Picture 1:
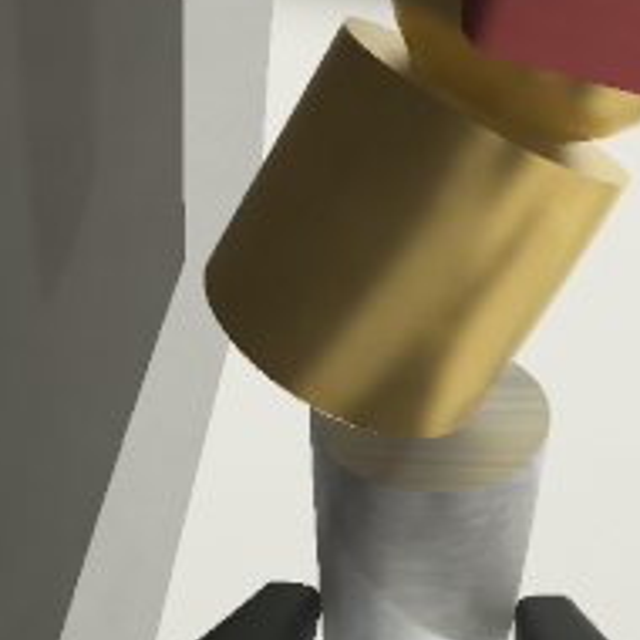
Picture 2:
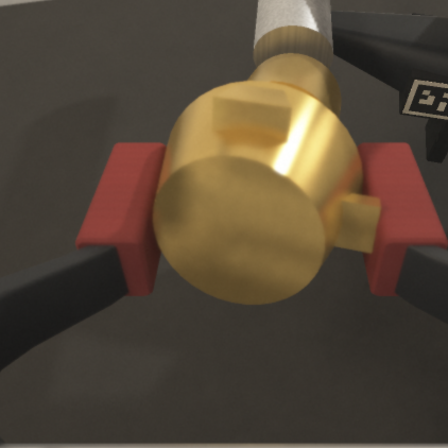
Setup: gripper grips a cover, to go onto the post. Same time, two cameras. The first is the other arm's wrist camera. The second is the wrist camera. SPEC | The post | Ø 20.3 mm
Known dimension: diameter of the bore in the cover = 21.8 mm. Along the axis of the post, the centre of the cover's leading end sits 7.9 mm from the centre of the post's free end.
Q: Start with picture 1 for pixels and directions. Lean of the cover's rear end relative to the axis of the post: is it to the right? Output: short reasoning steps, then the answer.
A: Leading end at (341, 335)
20 mm back along its center line: (469, 130)
If it were straight, that would be at (341, 109)
The difference has a component of 129.7 px to the right
At about 13.83 px/mm, that's 129.7 / 13.83 = 9.4 mm
Its rear end leans asin(9.4 / 20) = 28° that way, so its leading end points to the left
Answer: Yes
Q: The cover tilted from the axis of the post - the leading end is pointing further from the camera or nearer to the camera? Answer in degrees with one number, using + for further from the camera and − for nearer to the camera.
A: -8
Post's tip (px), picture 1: (430, 408)
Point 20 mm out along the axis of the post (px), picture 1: (441, 210)
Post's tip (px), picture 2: (292, 57)
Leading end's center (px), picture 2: (292, 99)
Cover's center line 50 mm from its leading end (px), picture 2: (247, 207)
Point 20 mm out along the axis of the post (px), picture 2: (291, 117)
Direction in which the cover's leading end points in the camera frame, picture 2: [0.20, -0.37, 0.91]
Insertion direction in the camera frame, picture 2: [0.06, -0.77, 0.64]
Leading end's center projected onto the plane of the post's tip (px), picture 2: (293, 77)
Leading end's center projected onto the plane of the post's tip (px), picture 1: (342, 405)
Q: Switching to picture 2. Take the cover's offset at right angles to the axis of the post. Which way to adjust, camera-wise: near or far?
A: Near.
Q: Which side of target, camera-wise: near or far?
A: Far.
